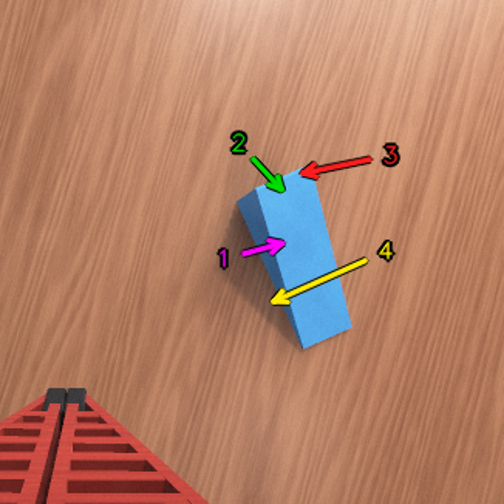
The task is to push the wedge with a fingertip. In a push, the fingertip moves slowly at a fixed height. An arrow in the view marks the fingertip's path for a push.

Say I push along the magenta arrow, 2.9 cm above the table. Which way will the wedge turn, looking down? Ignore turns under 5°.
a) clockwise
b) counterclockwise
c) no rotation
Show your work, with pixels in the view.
The push goes from (243, 253) to (282, 243).
In the view, it goes mostly right.
The center of mass is at (291, 240). Projected to the push's height, it's at (298, 238).
The push's line passes through the center of mass.
Pushing right, through the center of mass, slides it with almost no turn.
Answer: c
